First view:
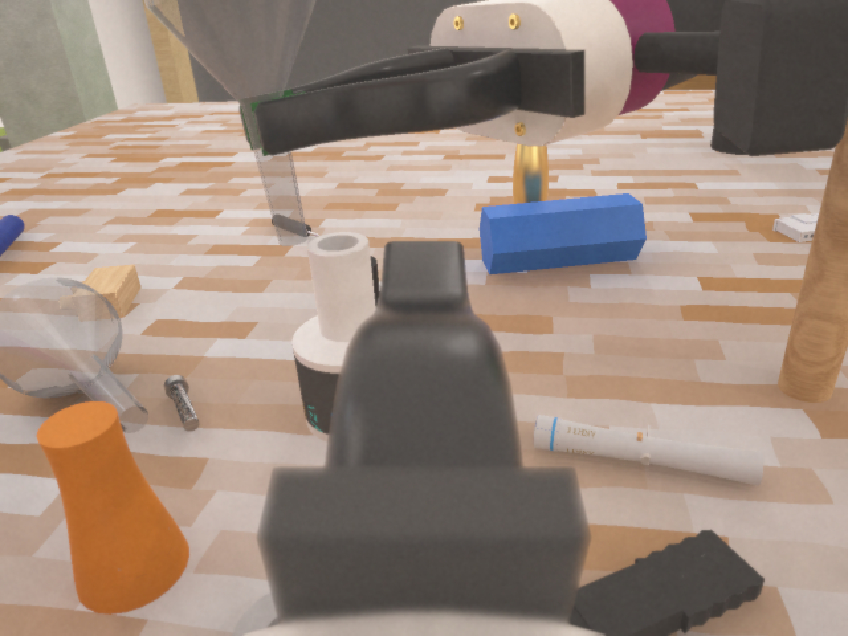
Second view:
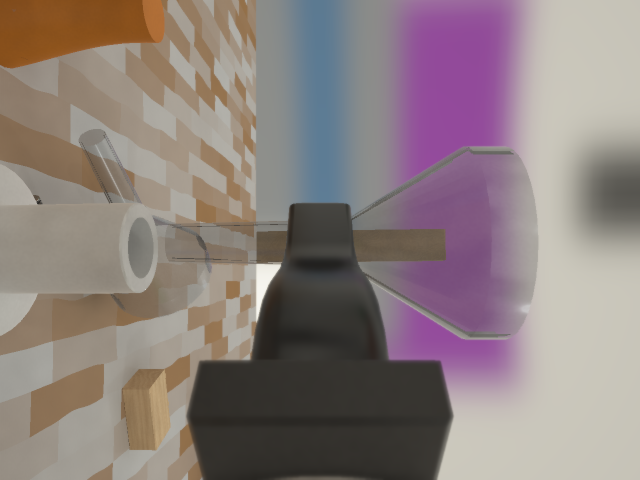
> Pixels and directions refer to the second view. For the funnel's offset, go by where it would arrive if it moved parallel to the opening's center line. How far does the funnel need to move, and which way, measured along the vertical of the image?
1.2 mm toward the bottom
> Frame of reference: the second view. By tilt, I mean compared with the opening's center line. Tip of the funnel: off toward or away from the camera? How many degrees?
Toward, 4°
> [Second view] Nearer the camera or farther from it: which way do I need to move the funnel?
Nearer the camera.
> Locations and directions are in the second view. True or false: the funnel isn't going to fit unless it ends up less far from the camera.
True
